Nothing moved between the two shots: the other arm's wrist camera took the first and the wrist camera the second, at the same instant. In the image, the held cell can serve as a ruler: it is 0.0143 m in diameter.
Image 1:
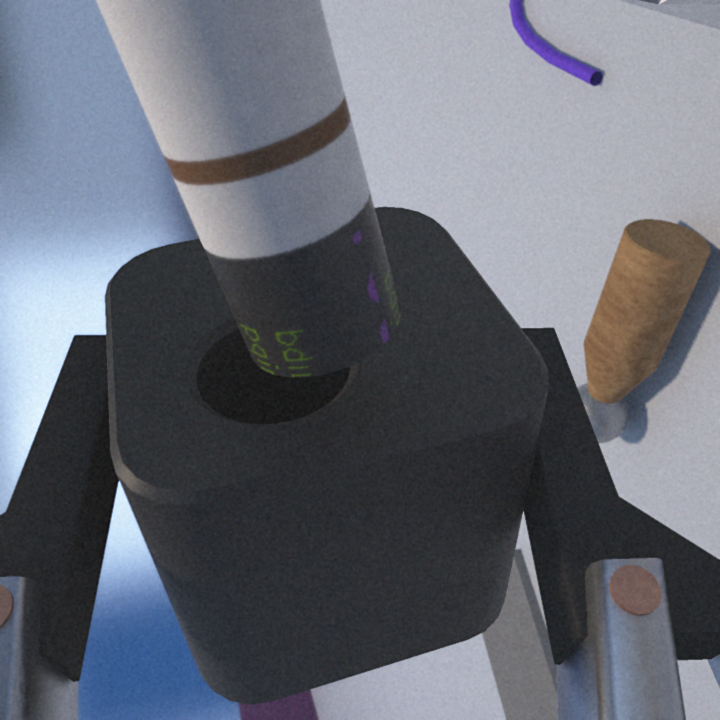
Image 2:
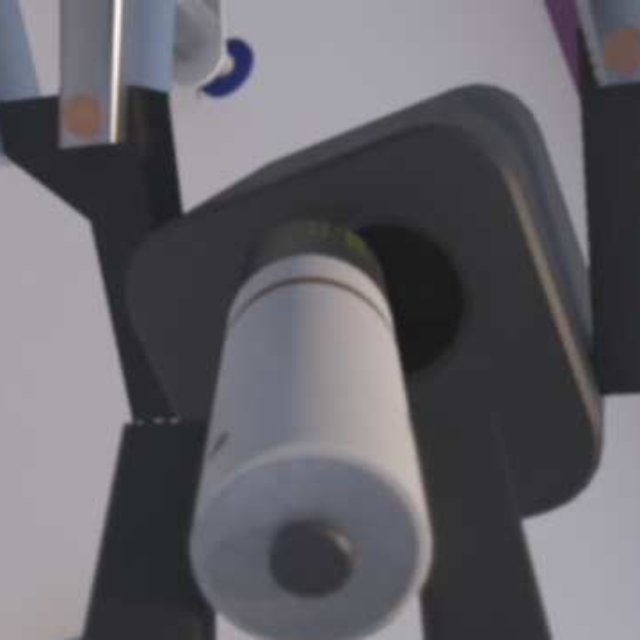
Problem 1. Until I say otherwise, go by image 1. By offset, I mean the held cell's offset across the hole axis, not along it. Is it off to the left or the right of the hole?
right
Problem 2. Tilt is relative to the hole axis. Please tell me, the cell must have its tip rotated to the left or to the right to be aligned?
To the left.
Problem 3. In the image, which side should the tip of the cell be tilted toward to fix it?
Left
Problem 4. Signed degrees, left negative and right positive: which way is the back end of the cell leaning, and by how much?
-12°
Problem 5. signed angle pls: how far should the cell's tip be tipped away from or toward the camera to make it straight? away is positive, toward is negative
+7°
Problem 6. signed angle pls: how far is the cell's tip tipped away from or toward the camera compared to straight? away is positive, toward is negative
-7°
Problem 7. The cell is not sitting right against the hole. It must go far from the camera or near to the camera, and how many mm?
Far from the camera, by 3.9 mm.
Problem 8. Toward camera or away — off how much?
3.9 mm toward the camera.
